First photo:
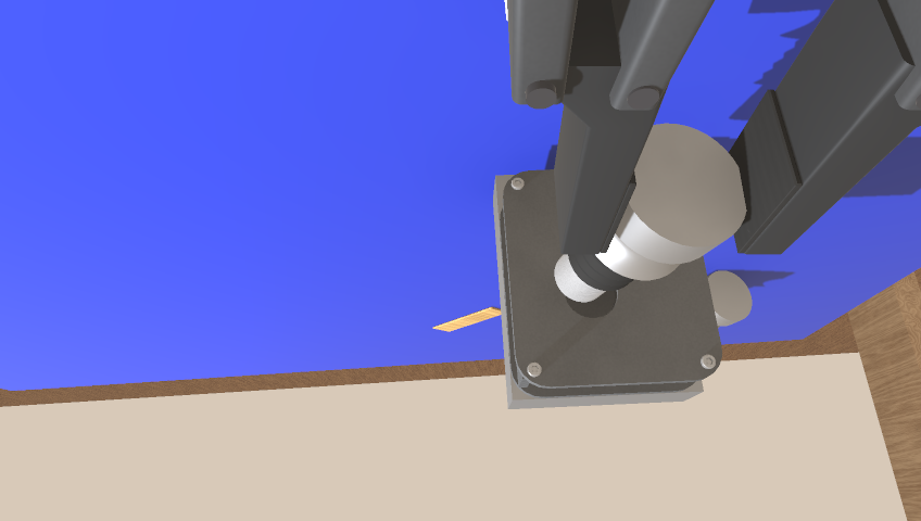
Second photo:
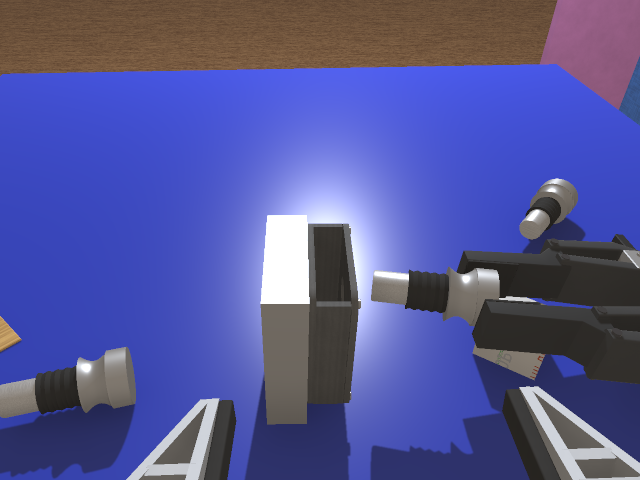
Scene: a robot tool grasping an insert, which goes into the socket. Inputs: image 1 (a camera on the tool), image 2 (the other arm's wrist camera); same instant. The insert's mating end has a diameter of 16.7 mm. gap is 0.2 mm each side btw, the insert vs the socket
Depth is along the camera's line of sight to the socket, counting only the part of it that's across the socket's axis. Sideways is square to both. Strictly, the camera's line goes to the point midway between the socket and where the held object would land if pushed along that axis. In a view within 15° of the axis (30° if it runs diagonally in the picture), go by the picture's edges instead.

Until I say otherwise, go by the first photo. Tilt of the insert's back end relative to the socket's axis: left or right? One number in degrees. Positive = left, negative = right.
-10
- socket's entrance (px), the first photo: x=591, y=292
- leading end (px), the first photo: x=579, y=277
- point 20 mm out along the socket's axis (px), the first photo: x=604, y=270
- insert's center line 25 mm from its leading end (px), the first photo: x=612, y=247
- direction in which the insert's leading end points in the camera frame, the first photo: [-0.20, 0.35, 0.91]
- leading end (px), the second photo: x=372, y=285
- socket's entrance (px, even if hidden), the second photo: x=348, y=292
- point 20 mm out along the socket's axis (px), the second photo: x=386, y=292
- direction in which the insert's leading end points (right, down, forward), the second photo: [-0.99, -0.10, 0.12]
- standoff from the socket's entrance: 13.4 mm
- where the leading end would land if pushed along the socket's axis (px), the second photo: x=347, y=285
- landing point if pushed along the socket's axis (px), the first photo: x=572, y=291
